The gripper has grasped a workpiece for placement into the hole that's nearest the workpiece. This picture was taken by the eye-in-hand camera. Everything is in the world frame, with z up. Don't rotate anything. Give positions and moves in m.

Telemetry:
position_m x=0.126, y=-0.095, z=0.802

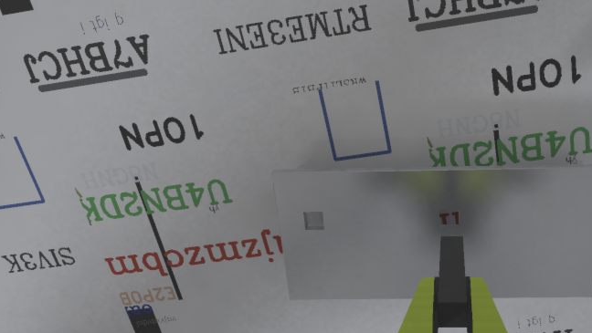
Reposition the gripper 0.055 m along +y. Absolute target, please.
x=0.126, y=-0.040, z=0.802
